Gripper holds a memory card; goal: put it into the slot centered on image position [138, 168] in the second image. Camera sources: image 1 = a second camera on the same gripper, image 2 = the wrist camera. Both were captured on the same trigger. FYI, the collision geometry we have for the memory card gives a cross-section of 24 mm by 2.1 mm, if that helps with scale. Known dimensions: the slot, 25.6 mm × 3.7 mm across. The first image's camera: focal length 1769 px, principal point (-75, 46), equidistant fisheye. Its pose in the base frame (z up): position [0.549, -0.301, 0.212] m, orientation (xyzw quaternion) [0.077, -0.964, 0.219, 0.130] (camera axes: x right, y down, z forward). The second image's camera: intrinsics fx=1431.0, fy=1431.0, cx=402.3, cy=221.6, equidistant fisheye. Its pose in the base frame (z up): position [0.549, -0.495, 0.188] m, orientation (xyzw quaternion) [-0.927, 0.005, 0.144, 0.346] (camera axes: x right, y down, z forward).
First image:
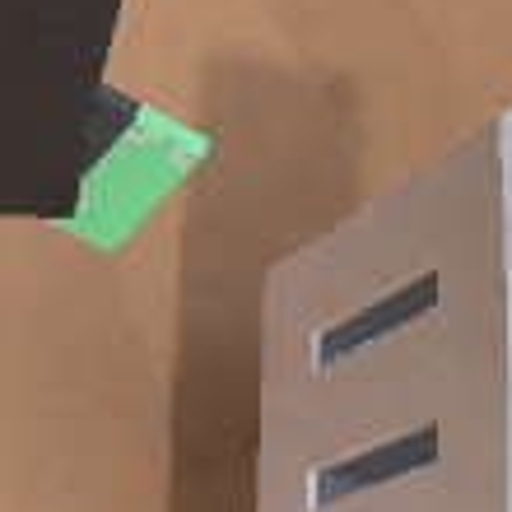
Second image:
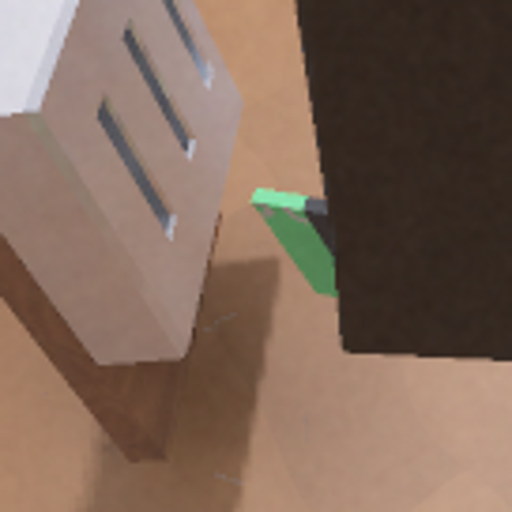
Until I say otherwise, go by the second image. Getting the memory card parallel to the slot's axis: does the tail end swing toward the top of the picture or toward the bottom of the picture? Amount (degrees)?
14 degrees up
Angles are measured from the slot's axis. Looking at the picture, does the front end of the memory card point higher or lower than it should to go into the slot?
higher
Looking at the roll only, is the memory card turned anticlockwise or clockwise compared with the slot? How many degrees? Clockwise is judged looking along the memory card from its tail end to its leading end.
7 degrees anticlockwise
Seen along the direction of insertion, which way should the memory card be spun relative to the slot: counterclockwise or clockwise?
It should be spun clockwise.
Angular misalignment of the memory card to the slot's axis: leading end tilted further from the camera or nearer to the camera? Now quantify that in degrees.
13 degrees further
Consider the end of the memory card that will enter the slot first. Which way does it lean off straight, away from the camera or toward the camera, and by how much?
Away from the camera, 13°
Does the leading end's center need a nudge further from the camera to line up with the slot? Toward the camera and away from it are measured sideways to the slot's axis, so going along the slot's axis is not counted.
Yes
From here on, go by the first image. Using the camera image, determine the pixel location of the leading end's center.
(157, 199)
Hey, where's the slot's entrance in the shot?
(370, 319)
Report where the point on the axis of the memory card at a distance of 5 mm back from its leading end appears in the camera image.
(116, 177)
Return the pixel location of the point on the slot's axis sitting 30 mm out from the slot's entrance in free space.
(110, 273)
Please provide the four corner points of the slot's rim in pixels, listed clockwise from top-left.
(314, 334), (433, 266), (434, 301), (313, 365)
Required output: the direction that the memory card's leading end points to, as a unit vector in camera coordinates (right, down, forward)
[0.88, 0.48, 0.05]
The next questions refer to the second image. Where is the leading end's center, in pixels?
(286, 242)
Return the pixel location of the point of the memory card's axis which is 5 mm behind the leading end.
(317, 248)
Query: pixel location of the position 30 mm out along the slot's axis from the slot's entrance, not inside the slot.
(333, 141)
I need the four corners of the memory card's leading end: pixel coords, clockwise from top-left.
(255, 187), (320, 280), (314, 293), (249, 201)
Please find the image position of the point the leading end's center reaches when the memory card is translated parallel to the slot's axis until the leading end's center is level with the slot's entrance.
(139, 259)
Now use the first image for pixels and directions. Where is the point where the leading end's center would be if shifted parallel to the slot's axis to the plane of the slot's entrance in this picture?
(341, 235)
